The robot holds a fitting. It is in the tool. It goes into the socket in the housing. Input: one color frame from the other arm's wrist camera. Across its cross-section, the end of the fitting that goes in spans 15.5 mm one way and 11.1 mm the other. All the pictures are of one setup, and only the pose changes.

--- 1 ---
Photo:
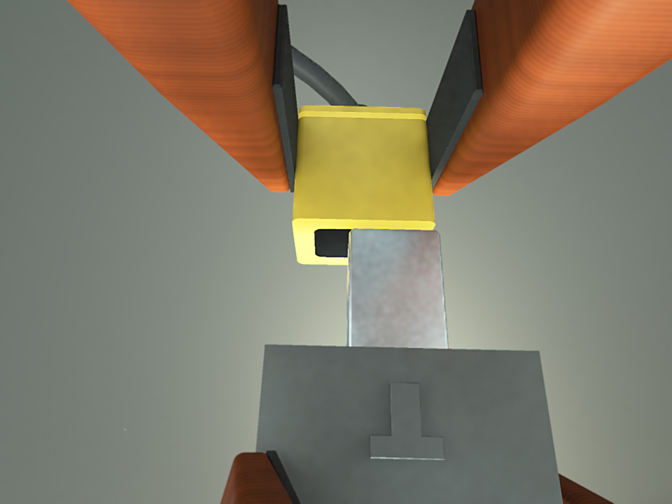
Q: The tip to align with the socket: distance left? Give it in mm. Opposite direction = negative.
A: 6
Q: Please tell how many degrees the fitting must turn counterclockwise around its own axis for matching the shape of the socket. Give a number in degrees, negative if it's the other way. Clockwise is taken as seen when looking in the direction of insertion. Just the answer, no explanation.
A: -1
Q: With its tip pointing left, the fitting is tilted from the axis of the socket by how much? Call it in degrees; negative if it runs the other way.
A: -1
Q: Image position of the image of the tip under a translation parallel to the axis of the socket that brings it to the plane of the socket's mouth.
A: (390,234)
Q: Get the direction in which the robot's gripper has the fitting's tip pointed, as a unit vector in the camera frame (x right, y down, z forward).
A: [0.02, -0.92, 0.40]

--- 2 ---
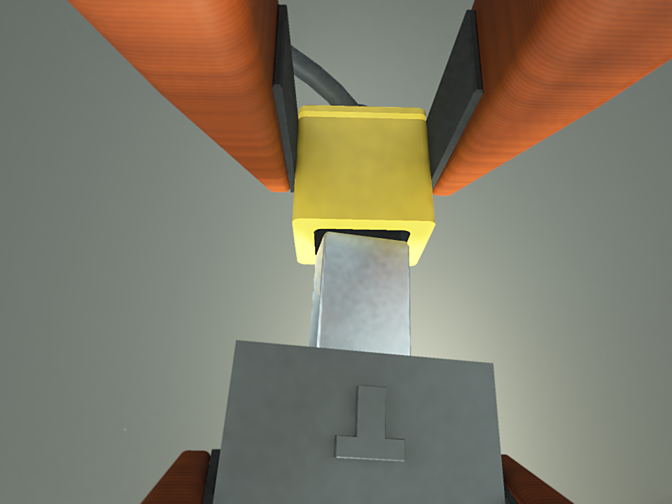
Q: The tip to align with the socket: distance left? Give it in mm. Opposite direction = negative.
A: 0
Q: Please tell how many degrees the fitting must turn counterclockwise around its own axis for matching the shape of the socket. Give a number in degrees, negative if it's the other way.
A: 9
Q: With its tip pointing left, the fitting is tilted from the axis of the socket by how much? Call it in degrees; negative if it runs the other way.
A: -2
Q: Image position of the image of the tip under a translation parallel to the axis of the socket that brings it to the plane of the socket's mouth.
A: (360,240)
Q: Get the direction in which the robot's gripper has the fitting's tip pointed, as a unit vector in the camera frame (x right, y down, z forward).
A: [0.05, -0.91, 0.40]

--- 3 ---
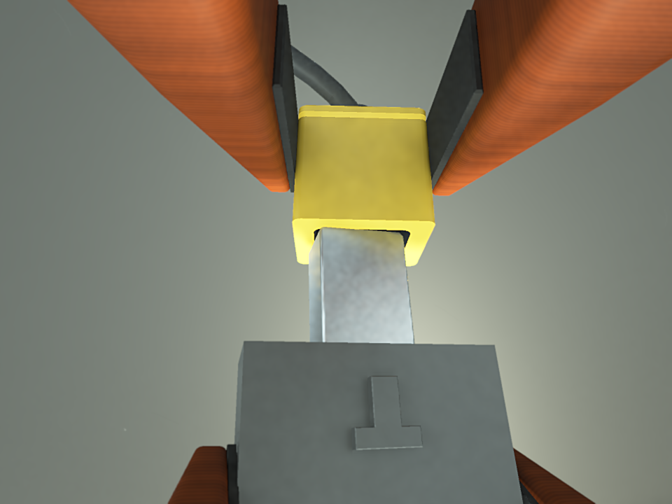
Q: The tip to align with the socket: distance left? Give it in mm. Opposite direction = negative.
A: -1
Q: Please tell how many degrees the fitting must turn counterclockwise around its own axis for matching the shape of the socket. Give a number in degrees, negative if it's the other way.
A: 12
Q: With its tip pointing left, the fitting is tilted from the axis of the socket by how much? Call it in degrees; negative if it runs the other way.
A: 3
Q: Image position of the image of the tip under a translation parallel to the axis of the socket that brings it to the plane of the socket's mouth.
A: (354,239)
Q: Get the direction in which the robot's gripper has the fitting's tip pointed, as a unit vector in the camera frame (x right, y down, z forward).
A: [-0.04, -0.91, 0.40]
